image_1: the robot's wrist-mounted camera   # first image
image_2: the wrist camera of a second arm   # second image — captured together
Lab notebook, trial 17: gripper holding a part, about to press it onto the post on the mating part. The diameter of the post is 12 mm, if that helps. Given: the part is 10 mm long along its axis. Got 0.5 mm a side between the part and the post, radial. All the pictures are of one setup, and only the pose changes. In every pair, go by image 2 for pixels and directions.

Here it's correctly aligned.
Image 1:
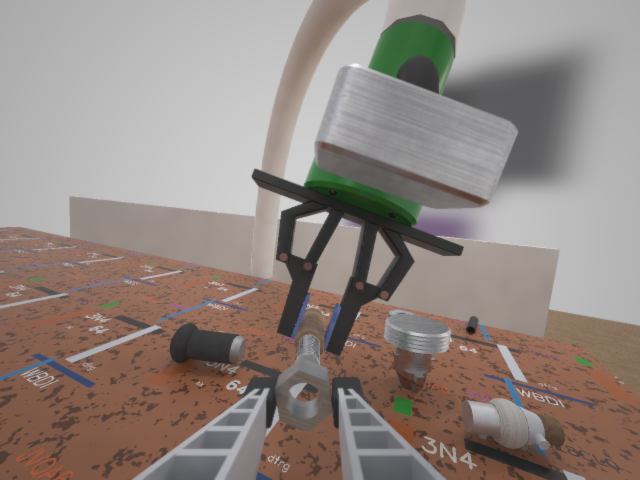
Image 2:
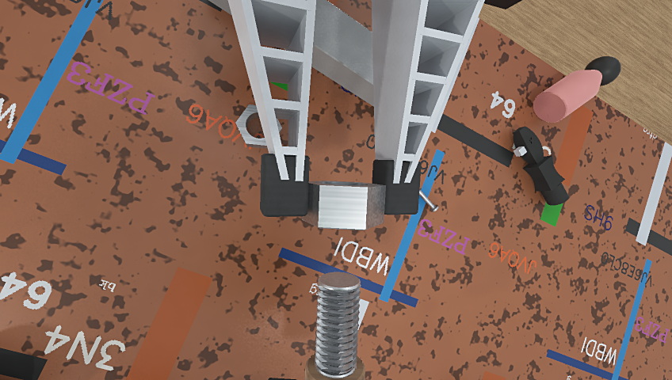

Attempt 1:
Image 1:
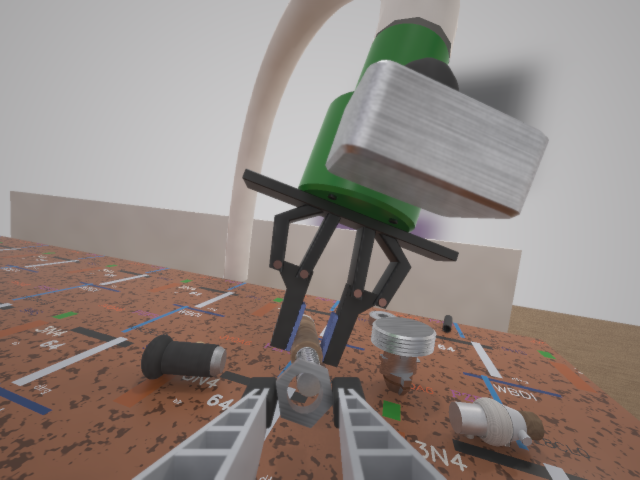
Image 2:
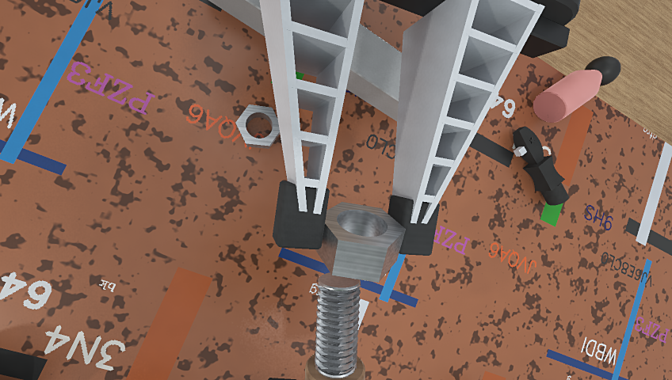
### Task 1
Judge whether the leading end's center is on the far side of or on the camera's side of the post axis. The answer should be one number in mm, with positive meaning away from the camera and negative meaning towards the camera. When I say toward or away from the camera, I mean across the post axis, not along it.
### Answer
-1.2

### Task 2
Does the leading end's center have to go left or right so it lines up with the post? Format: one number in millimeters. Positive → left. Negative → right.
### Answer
3.9

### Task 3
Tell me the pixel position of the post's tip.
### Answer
[339, 279]

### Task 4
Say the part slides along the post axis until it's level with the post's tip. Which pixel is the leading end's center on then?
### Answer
[353, 282]

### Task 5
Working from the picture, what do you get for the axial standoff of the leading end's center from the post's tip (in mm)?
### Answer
7.4 mm

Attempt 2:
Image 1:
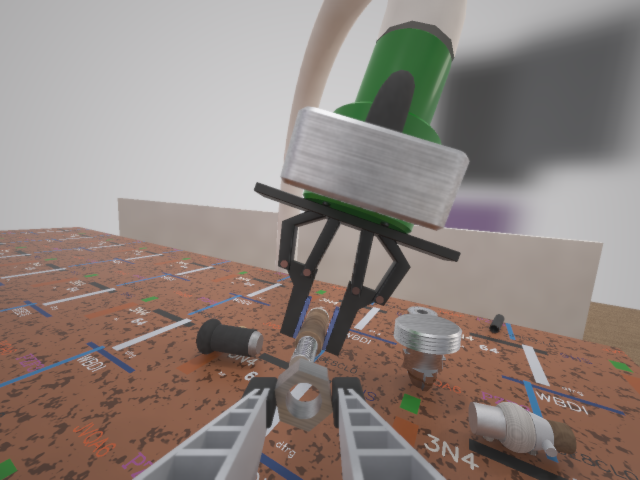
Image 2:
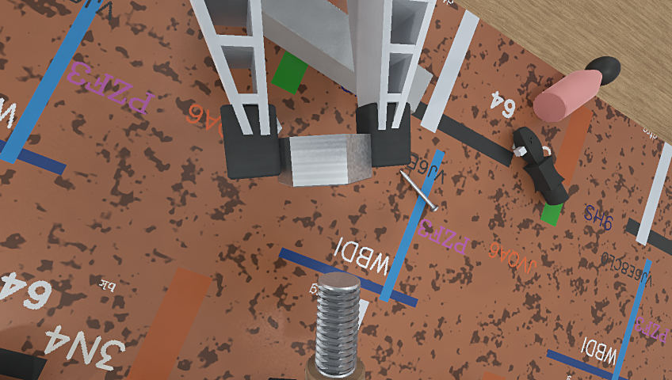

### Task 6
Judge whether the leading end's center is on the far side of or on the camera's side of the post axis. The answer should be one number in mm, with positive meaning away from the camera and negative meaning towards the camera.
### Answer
-8.6

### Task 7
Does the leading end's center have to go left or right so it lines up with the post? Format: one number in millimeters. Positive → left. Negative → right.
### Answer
-4.8

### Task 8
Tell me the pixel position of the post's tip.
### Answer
[339, 279]

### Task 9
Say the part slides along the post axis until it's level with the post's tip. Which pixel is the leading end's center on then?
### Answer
[320, 292]

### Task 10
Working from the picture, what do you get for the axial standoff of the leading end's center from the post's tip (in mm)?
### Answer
27.2 mm

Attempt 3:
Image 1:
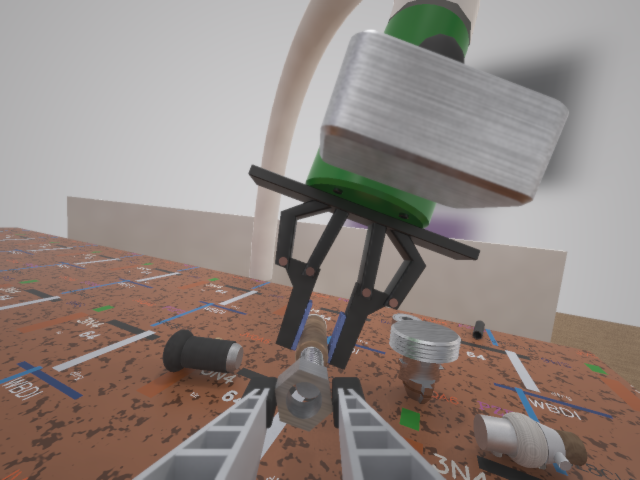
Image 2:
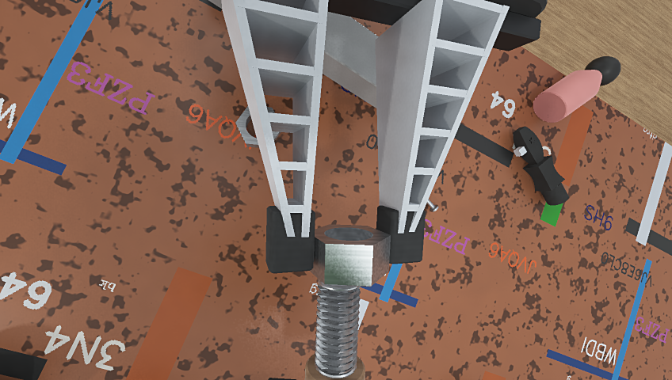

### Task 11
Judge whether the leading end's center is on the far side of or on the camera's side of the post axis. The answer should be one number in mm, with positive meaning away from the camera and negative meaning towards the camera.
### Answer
-0.5

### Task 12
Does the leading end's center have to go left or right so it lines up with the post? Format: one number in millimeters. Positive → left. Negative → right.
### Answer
2.0

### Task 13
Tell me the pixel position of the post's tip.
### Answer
[339, 279]

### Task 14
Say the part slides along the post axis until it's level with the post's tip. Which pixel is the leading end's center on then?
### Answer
[346, 280]

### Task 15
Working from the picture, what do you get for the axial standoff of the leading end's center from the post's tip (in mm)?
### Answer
2.8 mm
